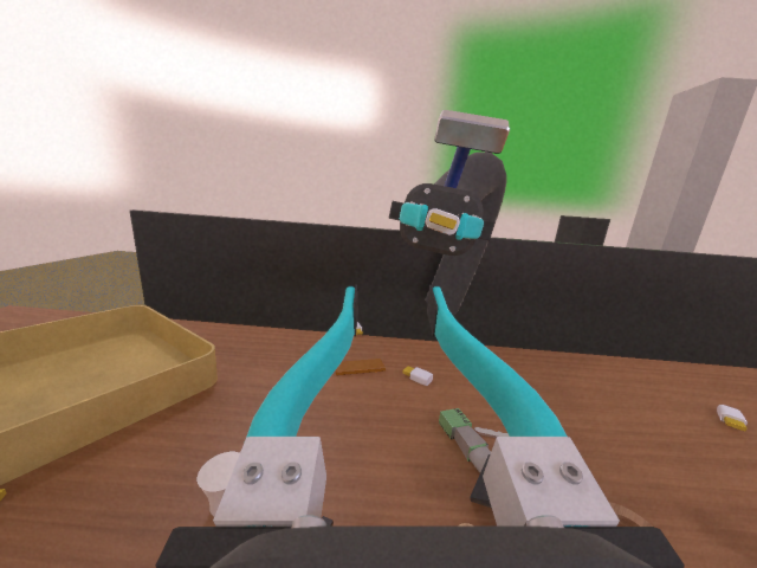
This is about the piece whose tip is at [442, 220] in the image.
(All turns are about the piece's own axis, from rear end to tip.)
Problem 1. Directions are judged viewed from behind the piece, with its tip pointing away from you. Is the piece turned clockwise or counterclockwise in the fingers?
counterclockwise
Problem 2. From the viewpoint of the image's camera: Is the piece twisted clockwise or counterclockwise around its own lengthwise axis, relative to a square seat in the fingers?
clockwise
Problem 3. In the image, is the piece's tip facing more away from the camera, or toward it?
toward
